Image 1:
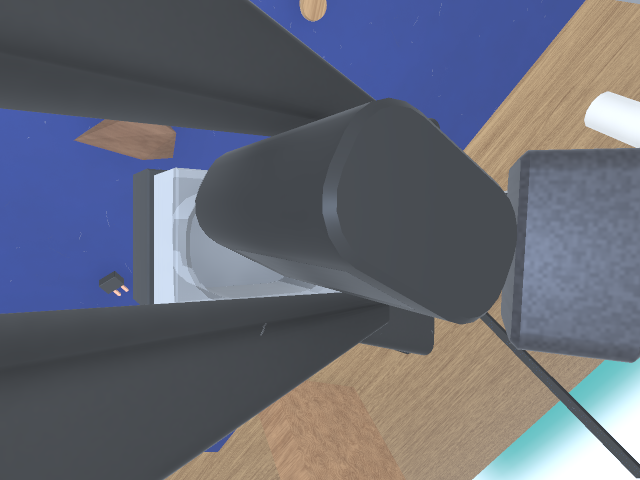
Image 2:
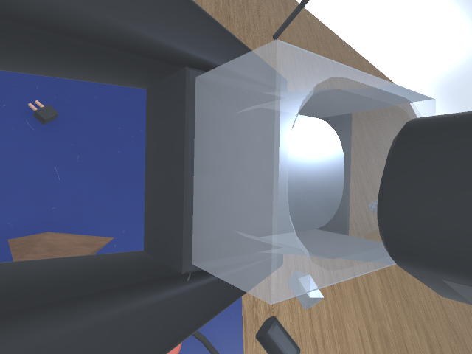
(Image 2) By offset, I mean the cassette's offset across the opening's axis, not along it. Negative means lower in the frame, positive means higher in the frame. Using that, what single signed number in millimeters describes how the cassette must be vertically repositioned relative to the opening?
+5.4 mm

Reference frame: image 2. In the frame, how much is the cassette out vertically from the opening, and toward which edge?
5.4 mm, toward the bottom edge

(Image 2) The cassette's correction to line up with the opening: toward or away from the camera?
Toward

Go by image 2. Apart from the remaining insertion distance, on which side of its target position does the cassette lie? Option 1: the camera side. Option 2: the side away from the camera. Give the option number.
2

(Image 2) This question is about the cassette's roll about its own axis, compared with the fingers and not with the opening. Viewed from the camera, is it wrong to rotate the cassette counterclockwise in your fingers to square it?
No

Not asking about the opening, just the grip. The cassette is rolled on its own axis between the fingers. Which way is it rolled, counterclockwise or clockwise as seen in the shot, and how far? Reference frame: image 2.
Clockwise, 26°

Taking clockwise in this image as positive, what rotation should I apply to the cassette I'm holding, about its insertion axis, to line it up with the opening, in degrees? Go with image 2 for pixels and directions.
-26°
